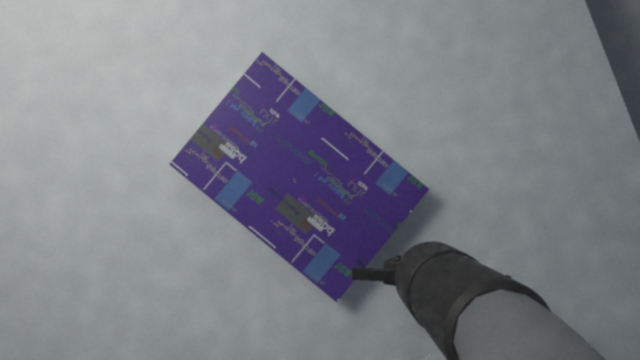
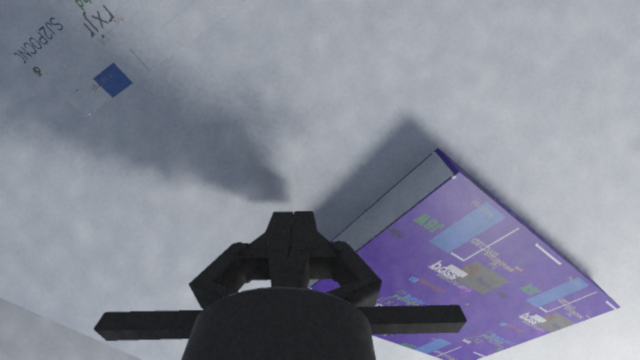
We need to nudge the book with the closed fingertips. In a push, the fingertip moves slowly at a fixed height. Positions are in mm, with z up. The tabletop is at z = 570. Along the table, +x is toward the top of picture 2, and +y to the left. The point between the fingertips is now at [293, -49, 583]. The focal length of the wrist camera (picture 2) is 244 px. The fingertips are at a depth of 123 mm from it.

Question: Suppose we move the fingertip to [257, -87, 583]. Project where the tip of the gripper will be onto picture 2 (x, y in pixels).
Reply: [361, 265]

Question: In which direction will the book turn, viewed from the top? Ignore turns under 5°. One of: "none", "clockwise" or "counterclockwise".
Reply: none

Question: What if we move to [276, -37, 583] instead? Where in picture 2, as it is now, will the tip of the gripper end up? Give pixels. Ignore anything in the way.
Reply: [274, 244]

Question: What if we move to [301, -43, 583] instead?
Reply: [280, 210]
